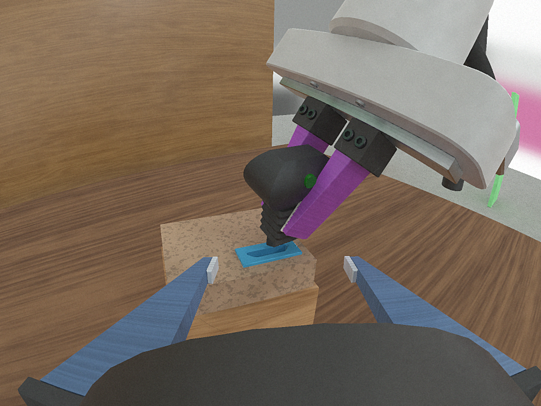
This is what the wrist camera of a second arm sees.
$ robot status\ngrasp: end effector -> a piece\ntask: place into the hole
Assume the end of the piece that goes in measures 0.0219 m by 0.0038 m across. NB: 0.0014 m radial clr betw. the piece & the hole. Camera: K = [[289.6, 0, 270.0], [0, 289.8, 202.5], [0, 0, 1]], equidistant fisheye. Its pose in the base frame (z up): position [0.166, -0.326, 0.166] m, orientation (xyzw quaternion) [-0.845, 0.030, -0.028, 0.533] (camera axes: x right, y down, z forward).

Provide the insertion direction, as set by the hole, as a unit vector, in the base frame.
[0.00, 0.00, -1.00]
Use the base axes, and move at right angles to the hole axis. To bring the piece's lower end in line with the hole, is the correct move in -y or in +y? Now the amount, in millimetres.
4 mm -y
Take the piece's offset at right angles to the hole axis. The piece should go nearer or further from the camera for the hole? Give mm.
Nearer, 5 mm.
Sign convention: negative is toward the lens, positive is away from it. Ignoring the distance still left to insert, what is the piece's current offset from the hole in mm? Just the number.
5
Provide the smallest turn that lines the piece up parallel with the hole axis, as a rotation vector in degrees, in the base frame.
[-9, -4, 0]
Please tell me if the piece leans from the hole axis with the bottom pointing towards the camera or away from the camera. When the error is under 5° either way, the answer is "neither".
away
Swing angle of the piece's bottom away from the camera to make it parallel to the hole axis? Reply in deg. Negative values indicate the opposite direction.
-9
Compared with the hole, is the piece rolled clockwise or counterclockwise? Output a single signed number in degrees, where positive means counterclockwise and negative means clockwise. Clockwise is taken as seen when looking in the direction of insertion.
10
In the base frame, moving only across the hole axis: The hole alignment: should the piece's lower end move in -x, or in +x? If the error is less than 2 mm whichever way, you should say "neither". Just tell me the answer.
-x
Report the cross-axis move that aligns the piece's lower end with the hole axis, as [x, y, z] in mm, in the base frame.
[-9.2, -3.9, 0.0]
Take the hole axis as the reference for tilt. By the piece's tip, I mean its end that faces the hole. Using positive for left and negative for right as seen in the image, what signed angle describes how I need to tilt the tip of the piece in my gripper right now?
-5°
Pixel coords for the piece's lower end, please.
[283, 241]
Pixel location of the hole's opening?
[268, 250]
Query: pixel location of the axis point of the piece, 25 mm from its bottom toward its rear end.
[289, 206]
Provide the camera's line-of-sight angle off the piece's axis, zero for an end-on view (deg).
49
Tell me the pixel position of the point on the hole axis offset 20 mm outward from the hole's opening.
[268, 219]
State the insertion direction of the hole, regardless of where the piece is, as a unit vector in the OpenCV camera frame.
[-0.02, 0.90, 0.43]
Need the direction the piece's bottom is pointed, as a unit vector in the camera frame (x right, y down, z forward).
[-0.09, 0.82, 0.56]
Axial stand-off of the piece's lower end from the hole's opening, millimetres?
3 mm
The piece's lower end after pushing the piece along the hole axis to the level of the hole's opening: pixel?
[283, 245]
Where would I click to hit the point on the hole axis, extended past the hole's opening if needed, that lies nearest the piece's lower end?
[268, 245]
